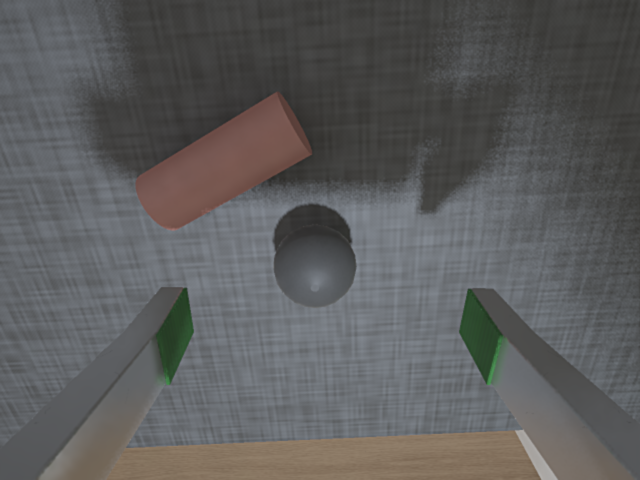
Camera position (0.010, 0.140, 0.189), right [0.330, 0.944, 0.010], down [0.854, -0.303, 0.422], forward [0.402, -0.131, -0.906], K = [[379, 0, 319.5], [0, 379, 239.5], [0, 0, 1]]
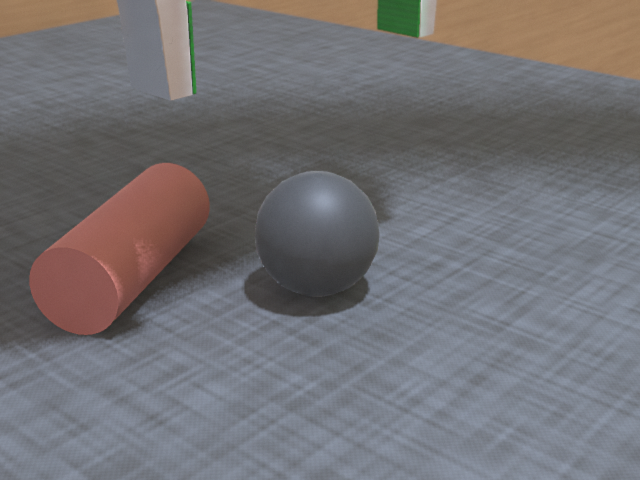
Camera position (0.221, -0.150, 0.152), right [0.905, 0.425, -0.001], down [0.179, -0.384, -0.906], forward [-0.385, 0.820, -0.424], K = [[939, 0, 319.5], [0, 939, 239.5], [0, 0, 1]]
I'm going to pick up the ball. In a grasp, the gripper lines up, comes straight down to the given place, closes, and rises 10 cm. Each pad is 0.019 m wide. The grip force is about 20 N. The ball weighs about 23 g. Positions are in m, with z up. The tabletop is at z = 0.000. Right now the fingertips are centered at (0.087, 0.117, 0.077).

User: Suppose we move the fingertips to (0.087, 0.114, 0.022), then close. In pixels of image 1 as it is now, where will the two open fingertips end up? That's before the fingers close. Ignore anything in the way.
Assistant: (219, 244) and (417, 245)

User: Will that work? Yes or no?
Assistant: Yes
